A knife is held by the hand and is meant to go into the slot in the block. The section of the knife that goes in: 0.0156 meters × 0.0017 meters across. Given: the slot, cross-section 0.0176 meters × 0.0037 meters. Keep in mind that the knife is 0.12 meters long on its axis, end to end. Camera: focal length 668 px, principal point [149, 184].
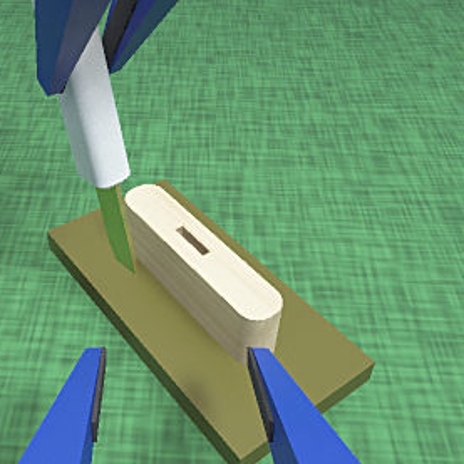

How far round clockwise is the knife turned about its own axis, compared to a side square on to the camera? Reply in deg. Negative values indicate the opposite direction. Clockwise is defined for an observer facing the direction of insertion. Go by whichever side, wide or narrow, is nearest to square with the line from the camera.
-25

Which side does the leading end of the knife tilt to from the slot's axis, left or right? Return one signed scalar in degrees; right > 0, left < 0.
+9

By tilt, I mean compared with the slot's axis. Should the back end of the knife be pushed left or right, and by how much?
Right, 9°

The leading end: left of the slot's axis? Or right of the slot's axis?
left

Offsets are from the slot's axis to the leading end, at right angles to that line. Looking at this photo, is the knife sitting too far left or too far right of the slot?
It's sitting too far left.

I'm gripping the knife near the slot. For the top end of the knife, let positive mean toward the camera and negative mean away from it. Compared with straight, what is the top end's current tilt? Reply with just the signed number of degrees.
-7

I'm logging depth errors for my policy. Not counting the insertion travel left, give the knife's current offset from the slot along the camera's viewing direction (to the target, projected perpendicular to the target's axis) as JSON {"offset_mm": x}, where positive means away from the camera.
{"offset_mm": -16.3}

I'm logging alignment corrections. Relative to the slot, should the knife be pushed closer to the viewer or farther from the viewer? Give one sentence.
It should be pushed farther from the viewer.

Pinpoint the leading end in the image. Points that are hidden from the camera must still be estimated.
[126, 266]

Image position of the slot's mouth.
[192, 238]

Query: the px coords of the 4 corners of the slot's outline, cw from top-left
[174, 227], [182, 224], [210, 250], [202, 254]

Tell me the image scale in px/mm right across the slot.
2.6

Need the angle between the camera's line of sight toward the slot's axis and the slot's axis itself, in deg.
46 degrees

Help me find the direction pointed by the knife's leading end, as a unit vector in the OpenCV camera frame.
[0.17, 0.84, 0.52]

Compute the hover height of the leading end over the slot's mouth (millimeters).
1.5 mm

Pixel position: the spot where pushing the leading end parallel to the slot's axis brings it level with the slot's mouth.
[126, 269]

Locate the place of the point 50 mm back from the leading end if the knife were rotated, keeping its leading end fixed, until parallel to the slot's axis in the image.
[121, 156]
